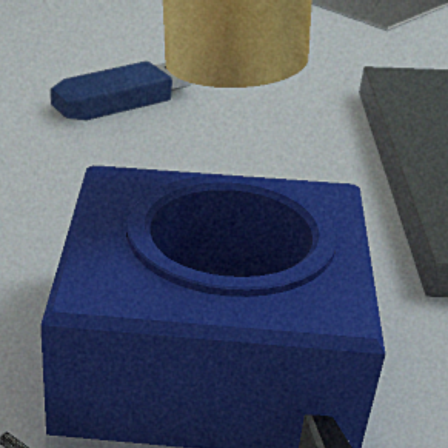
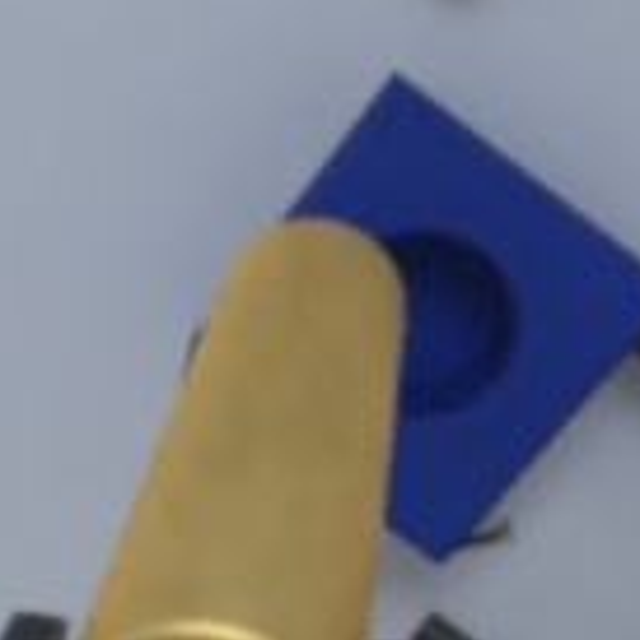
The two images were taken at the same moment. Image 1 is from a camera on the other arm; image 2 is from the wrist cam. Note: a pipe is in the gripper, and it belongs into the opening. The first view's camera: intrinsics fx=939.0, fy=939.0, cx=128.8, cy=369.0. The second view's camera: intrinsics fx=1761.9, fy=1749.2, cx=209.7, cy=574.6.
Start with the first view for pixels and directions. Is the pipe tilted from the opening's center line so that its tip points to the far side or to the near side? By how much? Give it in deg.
near side, 1°

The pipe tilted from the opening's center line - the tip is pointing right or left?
right

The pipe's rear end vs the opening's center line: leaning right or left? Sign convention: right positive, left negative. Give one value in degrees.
-5

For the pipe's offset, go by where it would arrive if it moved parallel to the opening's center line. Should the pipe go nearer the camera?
Yes
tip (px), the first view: (236, 59)
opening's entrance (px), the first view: (231, 226)
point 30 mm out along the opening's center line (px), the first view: (246, 90)
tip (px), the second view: (311, 309)
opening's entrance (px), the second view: (418, 330)
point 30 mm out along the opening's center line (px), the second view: (426, 382)
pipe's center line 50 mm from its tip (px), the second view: (281, 430)
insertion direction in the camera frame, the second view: [0.06, -0.41, 0.91]
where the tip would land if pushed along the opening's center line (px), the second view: (313, 267)
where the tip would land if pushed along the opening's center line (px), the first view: (225, 174)
